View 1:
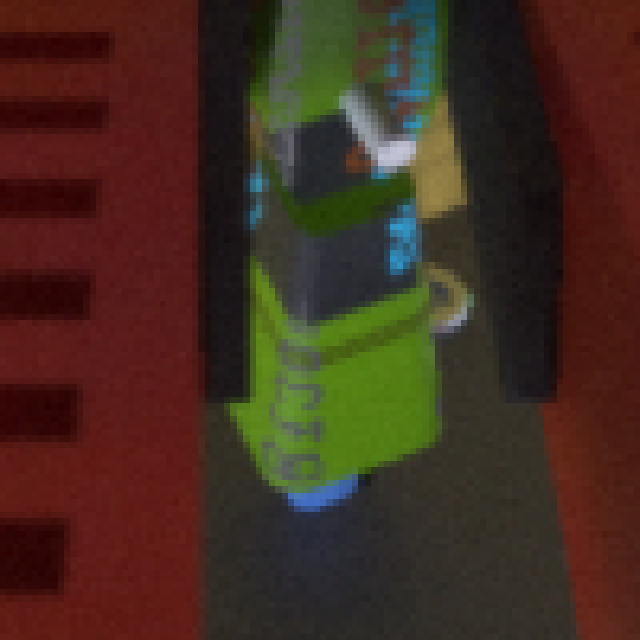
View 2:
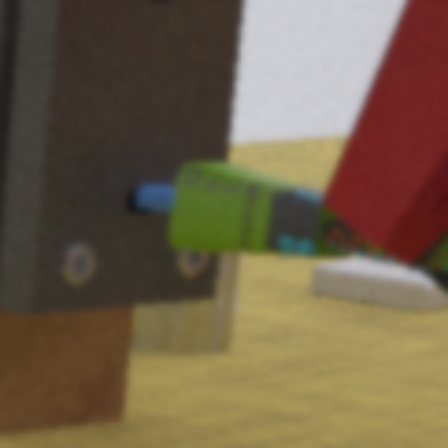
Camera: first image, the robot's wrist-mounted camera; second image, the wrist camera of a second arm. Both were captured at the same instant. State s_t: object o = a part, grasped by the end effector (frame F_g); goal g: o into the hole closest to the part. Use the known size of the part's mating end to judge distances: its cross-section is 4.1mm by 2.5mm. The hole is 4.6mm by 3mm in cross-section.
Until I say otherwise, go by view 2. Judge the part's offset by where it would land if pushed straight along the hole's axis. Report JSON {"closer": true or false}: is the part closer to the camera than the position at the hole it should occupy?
{"closer": false}
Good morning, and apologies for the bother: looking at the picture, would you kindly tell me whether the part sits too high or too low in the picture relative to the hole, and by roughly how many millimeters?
Too high, by 0.6 mm
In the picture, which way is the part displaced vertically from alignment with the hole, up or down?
Up
